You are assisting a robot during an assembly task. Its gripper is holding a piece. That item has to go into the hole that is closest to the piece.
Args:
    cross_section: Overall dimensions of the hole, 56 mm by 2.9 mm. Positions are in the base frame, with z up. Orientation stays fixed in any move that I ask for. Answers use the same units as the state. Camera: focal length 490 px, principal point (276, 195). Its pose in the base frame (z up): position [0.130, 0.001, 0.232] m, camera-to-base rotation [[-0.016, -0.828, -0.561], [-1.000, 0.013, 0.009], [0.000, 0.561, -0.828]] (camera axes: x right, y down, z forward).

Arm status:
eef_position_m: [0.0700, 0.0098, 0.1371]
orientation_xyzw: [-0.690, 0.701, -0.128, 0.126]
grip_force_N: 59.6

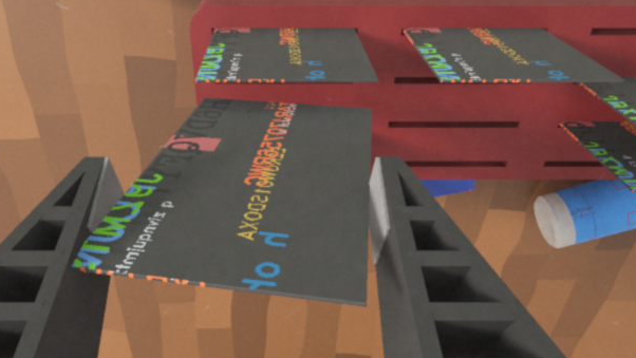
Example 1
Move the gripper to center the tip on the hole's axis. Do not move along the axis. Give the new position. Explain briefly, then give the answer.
Now at [0.0700, 0.0098, 0.1371]
Move by [-0.0092, 0.0002, 0.0000]
x: 0.0700 - 0.0092 = 0.0608
y: 0.0098 + 0.0002 = 0.0100
z: 0.1371 + 0.0000 = 0.1371
So: [0.0608, 0.0100, 0.1371]
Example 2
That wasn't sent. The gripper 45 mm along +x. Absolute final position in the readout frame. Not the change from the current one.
[0.1150, 0.0098, 0.1371]
